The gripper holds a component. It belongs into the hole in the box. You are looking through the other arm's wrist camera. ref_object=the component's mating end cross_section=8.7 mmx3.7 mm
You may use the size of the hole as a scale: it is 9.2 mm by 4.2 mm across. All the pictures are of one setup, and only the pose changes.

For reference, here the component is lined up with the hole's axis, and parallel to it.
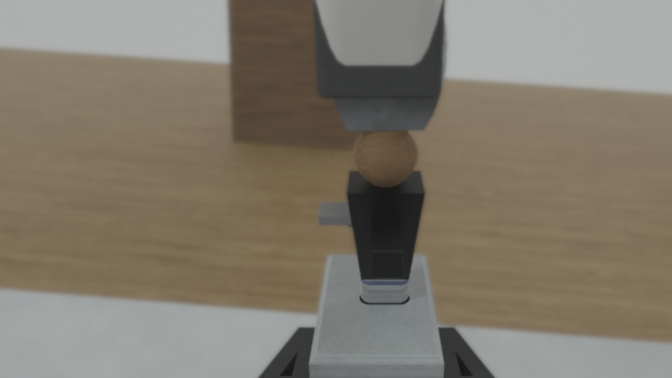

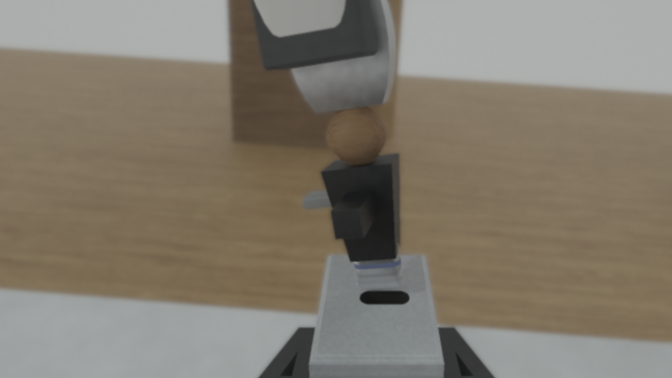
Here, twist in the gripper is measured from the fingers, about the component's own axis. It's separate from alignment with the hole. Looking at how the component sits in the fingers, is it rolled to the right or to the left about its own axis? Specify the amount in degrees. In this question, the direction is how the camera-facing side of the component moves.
0.0°
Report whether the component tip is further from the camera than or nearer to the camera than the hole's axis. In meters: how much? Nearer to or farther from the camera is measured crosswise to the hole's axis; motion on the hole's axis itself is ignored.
0.0011 m further
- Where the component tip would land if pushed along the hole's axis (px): (380, 293)
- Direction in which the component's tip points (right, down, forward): [0.15, 0.98, 0.14]
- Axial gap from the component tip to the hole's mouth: 0.0021 m

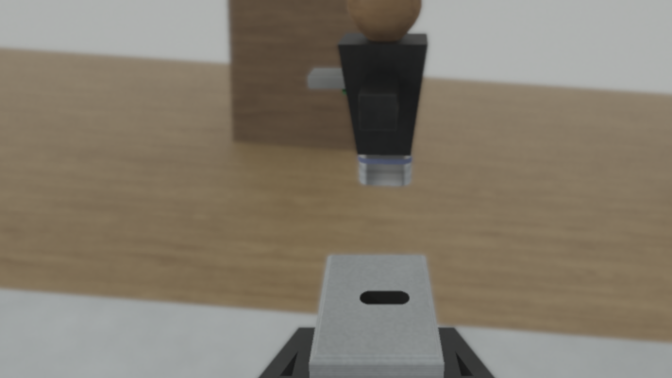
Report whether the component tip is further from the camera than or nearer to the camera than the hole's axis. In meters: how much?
0.0017 m nearer
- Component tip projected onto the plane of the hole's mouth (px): (384, 303)
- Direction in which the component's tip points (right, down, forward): [0.01, 0.93, 0.37]
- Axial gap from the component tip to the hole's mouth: 0.0241 m

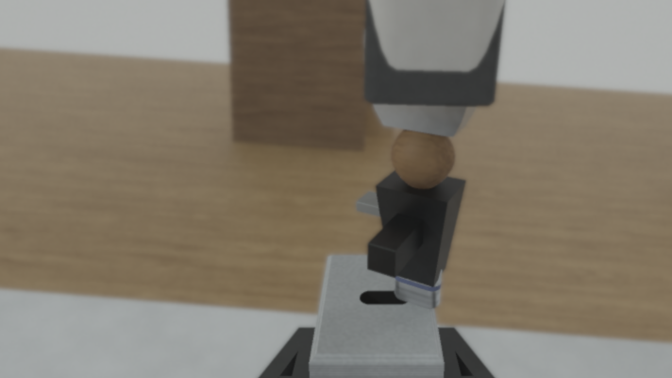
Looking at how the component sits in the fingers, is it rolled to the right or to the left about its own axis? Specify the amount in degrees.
27.7° left
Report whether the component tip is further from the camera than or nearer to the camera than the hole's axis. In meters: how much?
0.0001 m nearer
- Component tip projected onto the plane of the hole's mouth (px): (416, 299)
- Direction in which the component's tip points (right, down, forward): [-0.01, 0.94, 0.34]
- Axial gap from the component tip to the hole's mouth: 0.0002 m

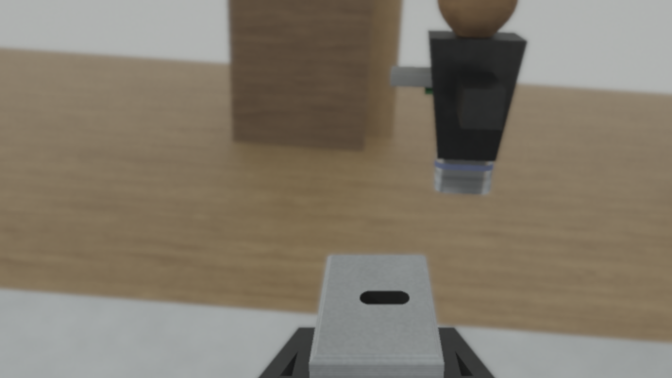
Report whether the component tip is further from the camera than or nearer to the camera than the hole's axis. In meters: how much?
0.0057 m nearer
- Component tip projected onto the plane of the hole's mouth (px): (453, 323)
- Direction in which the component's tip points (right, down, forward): [-0.02, 0.94, 0.33]
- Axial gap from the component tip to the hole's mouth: 0.0251 m
